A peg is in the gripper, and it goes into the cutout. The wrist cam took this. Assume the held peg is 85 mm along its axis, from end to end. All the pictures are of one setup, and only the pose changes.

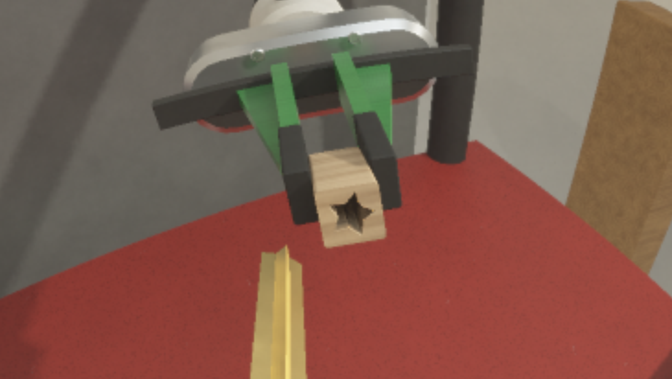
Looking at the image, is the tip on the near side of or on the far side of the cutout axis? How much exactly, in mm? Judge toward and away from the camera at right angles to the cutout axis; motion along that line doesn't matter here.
Far side, 8.9 mm
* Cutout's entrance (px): (351, 215)
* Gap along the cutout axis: 1.9 mm

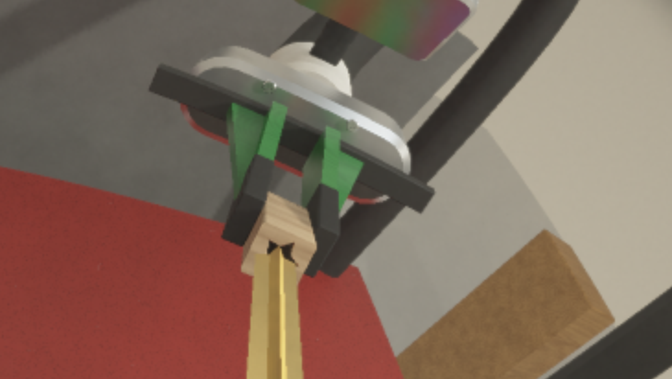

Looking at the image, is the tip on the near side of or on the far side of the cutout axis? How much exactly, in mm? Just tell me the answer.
Near side, 1.2 mm
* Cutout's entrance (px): (278, 257)
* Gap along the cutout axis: 8.6 mm

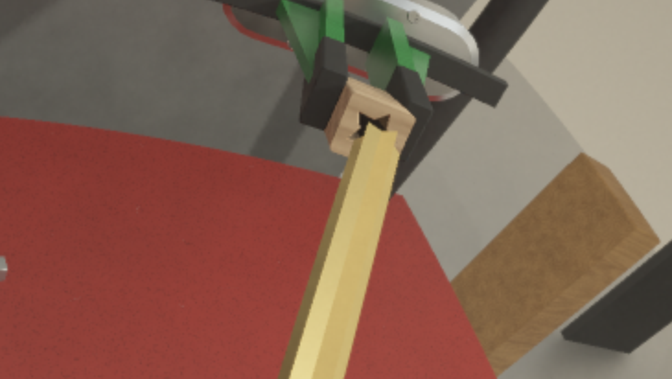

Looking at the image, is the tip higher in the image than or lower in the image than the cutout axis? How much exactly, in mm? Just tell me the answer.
0.0 mm
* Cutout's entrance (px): (372, 133)

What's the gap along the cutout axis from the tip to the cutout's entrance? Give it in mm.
Hard to tell from nearly end-on: probably 0 to 12 mm. A side view would help.

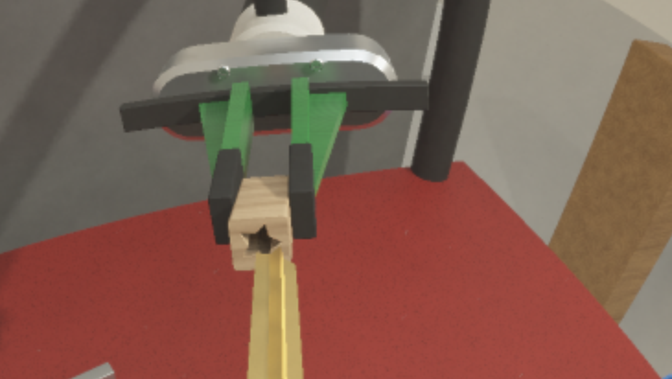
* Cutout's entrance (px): (259, 244)
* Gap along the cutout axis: 12.7 mm

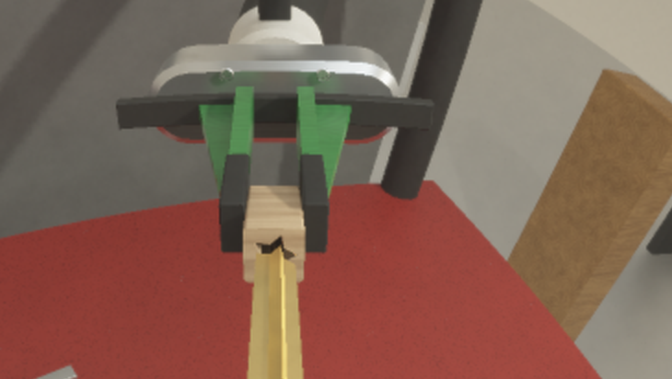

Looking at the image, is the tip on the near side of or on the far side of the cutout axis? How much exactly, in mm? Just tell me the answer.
0.0 mm
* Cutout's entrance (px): (273, 255)
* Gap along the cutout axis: 5.6 mm

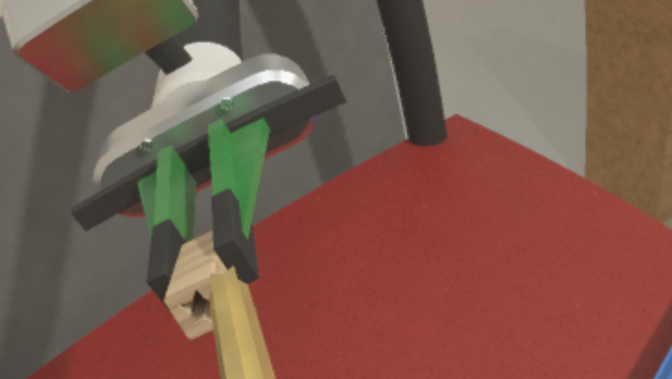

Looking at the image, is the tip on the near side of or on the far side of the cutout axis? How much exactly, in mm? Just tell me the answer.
Near side, 13.2 mm
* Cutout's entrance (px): (200, 308)
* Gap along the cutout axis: 11.7 mm

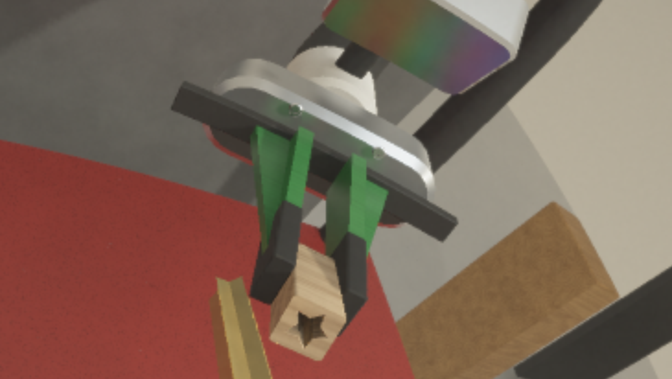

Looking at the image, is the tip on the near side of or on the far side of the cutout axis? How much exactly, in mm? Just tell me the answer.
Near side, 9.9 mm
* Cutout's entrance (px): (307, 329)
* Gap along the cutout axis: 1.2 mm

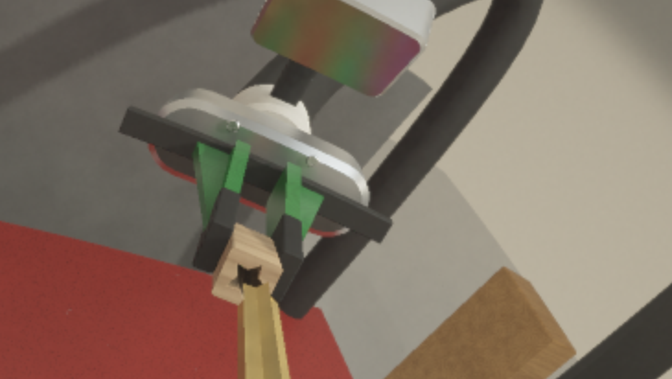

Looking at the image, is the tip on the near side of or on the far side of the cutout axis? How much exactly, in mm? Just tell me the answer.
Far side, 0.3 mm
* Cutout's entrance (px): (247, 281)
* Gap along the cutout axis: 15.9 mm
